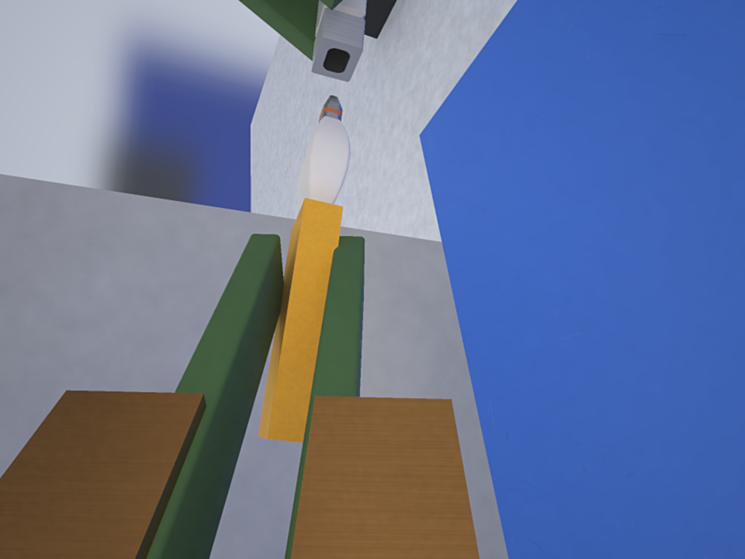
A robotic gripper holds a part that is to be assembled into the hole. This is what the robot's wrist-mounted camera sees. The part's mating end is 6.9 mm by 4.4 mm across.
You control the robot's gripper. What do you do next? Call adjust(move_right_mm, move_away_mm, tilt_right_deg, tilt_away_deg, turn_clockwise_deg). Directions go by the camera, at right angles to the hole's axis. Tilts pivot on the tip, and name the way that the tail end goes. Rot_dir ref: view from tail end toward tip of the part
adjust(0.0, 0.0, 3, 1, 1)
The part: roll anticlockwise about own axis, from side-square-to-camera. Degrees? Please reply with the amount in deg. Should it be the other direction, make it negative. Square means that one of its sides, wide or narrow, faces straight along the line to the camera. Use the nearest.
-8
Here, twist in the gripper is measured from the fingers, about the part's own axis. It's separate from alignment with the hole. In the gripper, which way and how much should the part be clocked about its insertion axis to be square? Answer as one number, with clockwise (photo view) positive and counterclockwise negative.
-17°
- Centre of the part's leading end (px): (332, 99)
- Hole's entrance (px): (336, 61)
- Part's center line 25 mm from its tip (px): (318, 197)
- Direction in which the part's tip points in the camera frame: [0.10, -0.95, 0.31]
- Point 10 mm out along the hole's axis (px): (333, 97)
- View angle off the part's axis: 53°
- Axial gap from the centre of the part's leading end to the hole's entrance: 11 mm
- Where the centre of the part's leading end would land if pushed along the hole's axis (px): (336, 60)
